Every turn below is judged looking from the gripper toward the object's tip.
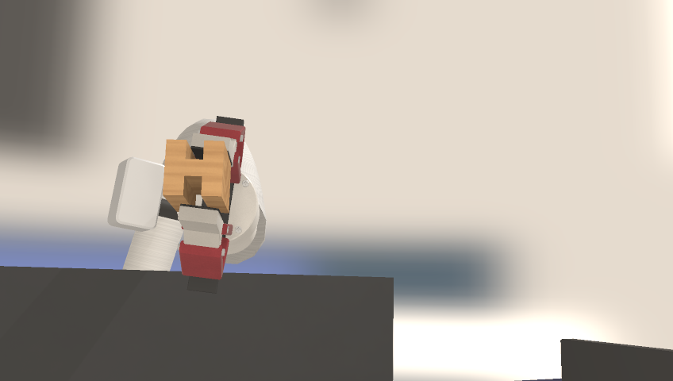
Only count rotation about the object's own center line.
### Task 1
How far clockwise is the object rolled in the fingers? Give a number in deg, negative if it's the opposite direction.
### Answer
6
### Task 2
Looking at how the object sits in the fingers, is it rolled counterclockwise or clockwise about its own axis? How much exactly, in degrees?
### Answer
clockwise, 6°
